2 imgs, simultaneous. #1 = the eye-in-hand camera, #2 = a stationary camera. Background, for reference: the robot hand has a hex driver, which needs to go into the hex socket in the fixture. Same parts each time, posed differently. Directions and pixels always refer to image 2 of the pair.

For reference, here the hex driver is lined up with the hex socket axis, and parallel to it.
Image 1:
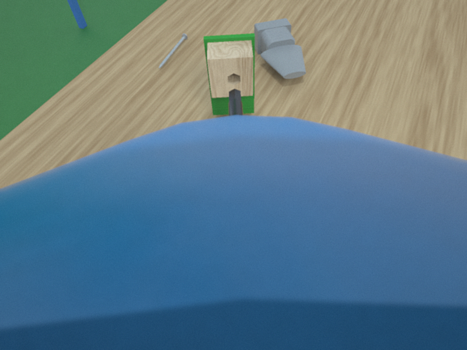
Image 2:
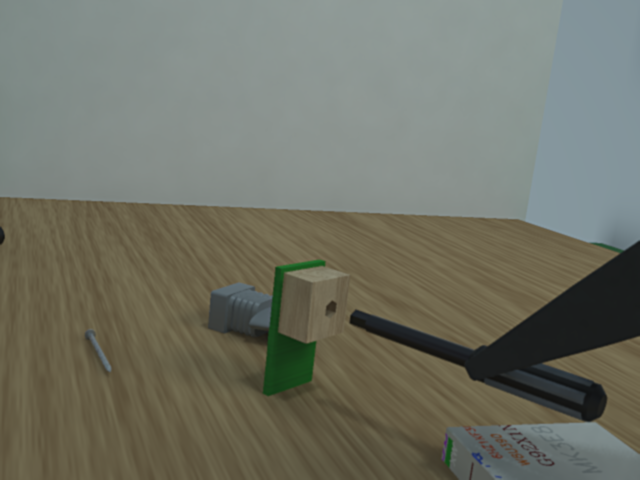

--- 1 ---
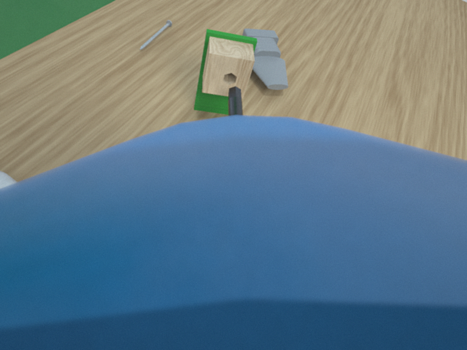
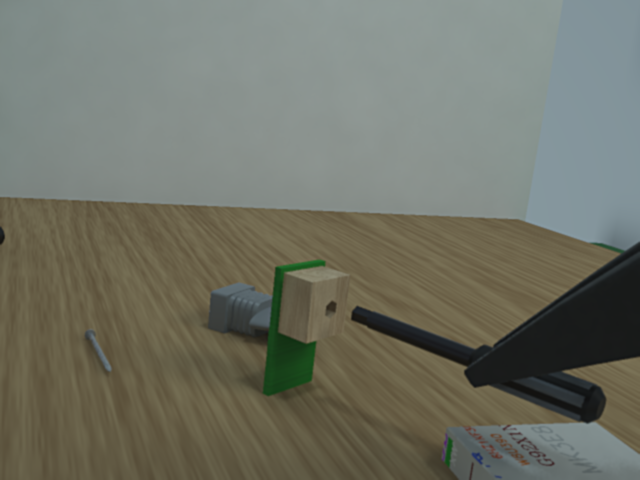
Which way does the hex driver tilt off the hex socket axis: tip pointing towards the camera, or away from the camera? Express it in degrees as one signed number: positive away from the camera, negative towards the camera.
-1
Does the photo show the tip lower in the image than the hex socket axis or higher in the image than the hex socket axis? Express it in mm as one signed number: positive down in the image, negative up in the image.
-2
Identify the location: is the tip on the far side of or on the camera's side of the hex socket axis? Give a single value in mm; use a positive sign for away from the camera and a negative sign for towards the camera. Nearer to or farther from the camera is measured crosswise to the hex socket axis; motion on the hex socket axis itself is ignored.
2
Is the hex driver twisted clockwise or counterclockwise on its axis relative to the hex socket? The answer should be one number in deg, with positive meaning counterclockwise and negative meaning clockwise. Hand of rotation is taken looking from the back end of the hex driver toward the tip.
4

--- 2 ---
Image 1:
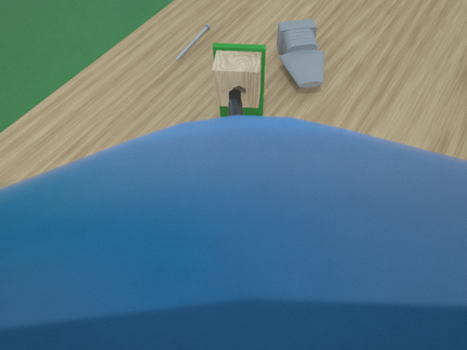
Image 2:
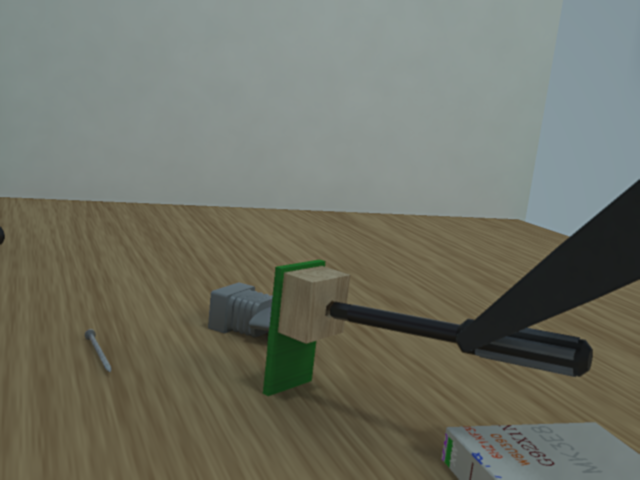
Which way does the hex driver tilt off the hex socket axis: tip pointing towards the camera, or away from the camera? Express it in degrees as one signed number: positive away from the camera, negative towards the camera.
-7
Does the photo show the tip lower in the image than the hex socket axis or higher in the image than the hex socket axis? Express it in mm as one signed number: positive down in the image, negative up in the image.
0
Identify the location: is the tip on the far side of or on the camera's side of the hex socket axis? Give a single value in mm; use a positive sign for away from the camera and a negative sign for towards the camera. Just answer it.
-3
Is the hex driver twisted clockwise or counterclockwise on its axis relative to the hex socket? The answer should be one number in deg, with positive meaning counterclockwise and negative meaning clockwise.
0

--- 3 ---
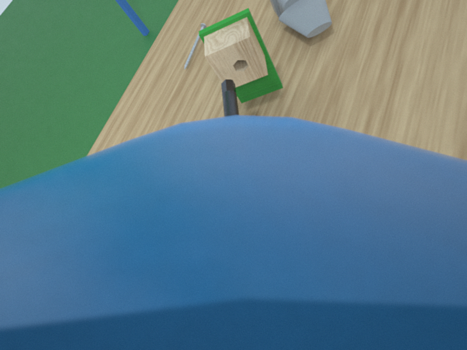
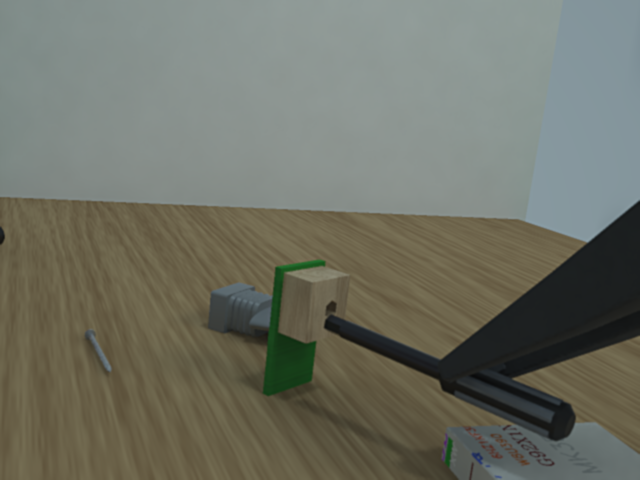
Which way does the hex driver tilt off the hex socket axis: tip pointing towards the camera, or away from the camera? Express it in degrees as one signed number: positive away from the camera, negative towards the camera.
-1
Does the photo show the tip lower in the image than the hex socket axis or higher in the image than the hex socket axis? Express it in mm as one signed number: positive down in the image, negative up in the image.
6
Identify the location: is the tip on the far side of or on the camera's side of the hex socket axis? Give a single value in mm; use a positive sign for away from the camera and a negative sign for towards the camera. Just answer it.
-9
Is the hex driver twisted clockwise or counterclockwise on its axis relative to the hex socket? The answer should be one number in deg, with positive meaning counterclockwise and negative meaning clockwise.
-3
